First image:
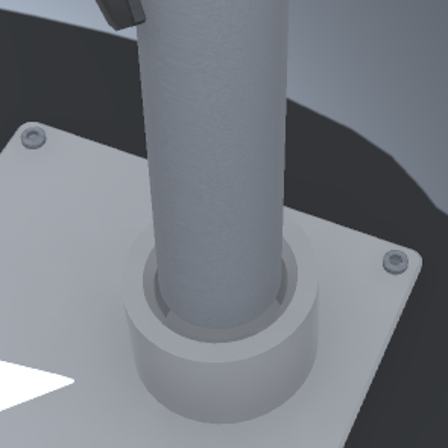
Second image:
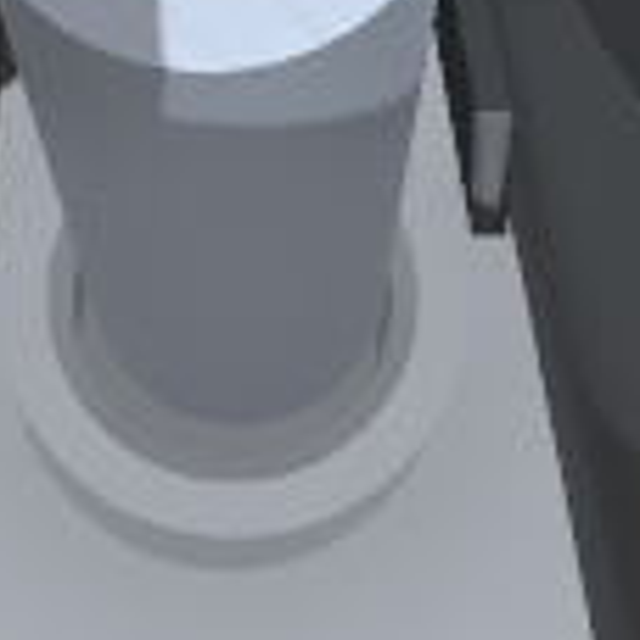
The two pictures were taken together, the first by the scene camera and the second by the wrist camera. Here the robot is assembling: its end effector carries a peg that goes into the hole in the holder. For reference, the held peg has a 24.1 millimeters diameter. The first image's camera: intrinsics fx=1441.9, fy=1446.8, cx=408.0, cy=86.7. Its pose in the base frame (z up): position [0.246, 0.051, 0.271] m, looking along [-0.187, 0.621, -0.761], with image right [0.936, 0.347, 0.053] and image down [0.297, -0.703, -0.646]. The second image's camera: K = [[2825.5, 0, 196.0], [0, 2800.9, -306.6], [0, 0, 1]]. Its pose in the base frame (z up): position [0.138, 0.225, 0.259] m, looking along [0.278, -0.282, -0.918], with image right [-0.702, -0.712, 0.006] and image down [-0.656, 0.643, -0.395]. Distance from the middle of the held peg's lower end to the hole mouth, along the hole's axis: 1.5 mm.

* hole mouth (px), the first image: (220, 275)
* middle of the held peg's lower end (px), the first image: (220, 276)
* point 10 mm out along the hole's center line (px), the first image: (218, 247)
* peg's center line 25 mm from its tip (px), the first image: (217, 200)
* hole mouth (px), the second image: (232, 292)
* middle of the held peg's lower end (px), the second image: (237, 276)
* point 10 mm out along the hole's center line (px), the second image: (234, 267)
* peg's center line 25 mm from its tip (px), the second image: (233, 207)
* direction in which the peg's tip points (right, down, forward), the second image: [0.03, 0.39, 0.92]
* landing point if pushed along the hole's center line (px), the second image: (237, 279)
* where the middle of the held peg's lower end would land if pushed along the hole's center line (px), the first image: (220, 280)
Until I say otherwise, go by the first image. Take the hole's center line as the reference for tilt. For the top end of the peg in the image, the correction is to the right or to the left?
left
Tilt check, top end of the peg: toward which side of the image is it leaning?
Right
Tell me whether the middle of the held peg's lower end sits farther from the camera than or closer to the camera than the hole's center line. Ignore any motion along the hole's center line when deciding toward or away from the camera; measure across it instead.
closer
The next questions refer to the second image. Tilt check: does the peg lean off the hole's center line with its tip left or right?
right
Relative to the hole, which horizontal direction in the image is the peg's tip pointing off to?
Right
